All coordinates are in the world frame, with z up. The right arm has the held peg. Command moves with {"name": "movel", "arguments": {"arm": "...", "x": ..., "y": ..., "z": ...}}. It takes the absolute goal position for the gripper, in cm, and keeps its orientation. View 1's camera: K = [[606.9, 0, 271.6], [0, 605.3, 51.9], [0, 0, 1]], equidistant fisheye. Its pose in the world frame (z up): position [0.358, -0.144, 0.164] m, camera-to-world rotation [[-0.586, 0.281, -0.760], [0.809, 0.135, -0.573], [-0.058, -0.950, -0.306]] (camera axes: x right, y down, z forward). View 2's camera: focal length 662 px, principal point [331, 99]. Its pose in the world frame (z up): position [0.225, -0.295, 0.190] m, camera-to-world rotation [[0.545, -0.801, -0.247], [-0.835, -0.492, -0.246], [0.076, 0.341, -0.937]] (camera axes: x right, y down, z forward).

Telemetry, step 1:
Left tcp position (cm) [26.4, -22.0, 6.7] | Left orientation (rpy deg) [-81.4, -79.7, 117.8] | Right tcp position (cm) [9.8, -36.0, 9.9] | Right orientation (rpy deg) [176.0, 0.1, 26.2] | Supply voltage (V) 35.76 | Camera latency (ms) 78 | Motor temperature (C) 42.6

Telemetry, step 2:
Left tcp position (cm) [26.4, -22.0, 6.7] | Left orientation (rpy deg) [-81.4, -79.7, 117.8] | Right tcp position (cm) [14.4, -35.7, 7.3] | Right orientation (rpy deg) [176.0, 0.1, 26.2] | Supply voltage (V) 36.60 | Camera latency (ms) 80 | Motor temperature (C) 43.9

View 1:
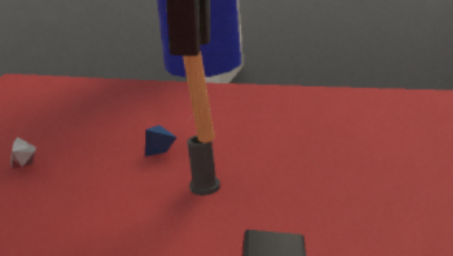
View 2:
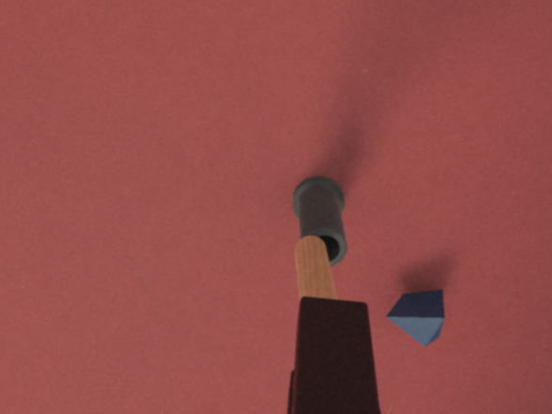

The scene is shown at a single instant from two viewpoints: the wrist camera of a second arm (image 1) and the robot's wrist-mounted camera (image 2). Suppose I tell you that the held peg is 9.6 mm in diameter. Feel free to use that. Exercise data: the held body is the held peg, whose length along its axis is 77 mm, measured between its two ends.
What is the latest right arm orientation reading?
[176.0, 0.1, 26.2]
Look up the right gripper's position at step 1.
[9.8, -36.0, 9.9]
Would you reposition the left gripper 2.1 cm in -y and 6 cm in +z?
{"name": "movel", "arguments": {"arm": "left", "x": 26.4, "y": -24.1, "z": 12.7}}
